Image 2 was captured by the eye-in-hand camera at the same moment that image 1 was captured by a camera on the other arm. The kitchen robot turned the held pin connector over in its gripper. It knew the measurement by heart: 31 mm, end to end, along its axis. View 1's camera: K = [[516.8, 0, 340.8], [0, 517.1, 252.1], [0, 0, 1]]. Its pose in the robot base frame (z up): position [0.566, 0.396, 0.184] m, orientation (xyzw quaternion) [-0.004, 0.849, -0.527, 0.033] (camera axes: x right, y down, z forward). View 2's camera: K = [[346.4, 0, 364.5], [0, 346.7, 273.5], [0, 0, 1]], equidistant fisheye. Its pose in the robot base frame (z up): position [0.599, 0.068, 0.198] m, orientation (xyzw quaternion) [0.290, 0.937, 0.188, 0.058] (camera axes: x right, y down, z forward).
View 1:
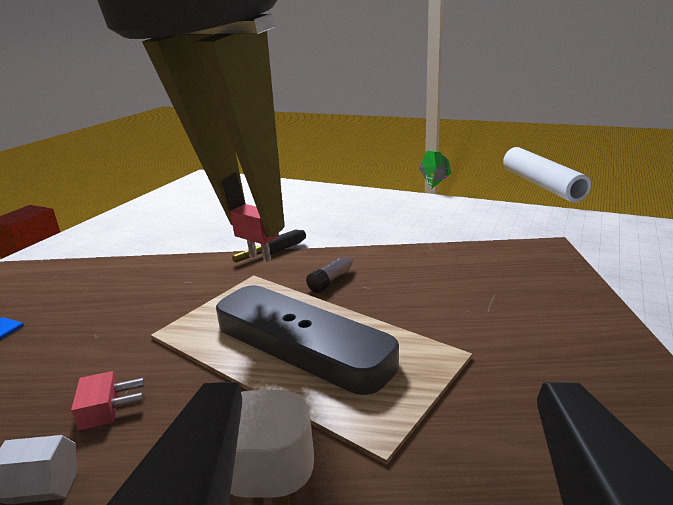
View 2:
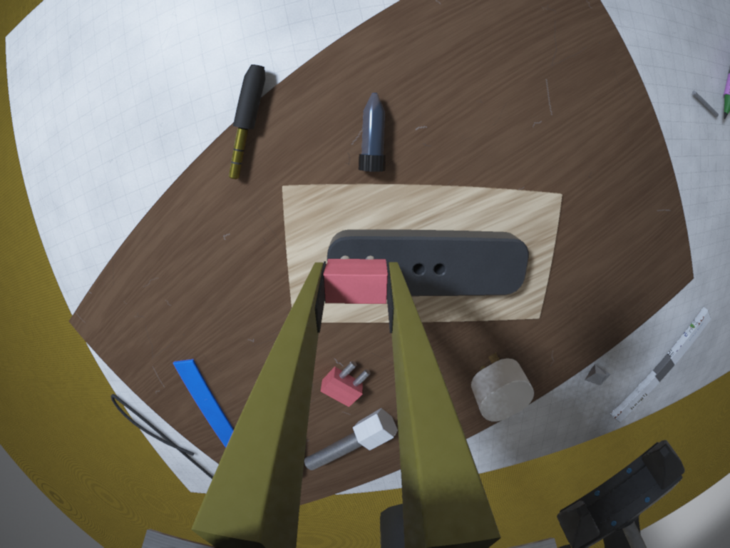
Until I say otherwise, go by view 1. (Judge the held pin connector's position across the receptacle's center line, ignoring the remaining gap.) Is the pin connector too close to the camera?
No.

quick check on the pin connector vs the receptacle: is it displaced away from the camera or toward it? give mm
away from the camera, 39 mm

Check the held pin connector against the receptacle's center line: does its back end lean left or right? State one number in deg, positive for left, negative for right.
1

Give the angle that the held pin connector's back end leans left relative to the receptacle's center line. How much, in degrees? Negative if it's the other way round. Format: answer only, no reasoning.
1
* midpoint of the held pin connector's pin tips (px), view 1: (260, 257)
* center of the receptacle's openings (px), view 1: (296, 320)
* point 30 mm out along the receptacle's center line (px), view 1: (292, 274)
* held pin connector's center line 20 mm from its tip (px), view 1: (255, 228)
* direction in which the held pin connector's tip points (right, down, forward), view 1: [0.07, 0.89, 0.45]
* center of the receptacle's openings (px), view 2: (429, 269)
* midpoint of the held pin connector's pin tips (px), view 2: (357, 260)
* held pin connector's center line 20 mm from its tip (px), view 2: (356, 277)
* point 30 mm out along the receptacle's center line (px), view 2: (439, 292)
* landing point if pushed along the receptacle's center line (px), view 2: (358, 245)
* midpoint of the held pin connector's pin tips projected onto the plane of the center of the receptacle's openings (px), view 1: (264, 291)

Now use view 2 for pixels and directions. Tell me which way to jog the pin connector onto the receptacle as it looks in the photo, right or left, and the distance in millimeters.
Right, 35 millimeters

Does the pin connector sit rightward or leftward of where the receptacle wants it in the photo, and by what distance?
Leftward, 35 mm
